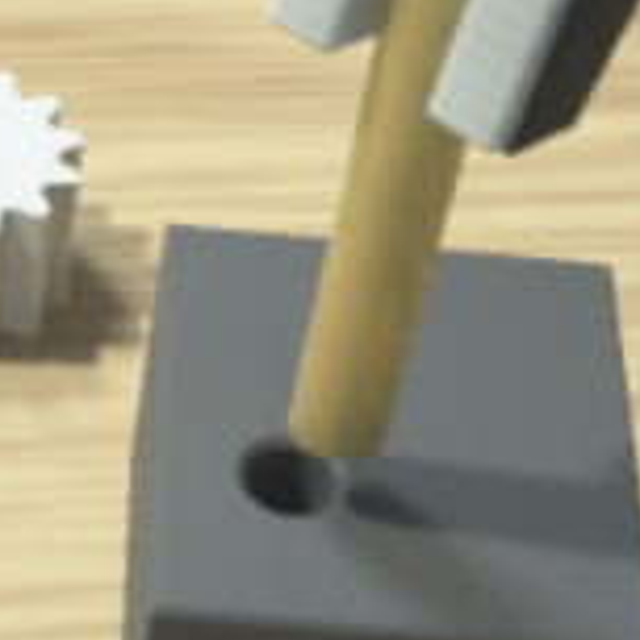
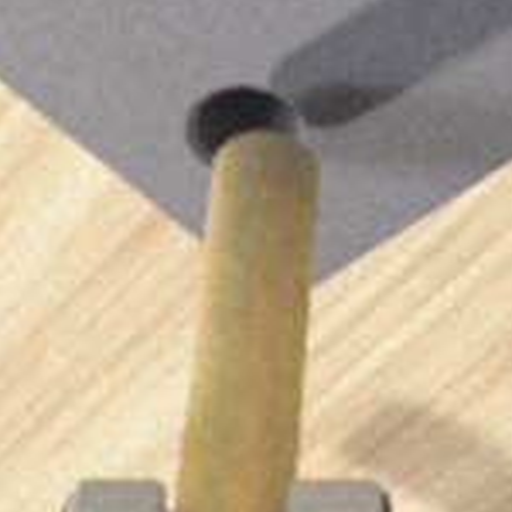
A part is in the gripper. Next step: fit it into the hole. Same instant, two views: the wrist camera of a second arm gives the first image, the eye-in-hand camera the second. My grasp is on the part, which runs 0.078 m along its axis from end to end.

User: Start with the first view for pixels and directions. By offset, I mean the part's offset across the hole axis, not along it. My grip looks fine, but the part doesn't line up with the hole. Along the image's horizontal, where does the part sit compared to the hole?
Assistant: To the right of it.

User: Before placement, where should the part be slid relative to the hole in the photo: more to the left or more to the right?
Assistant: It should be slid more to the left.
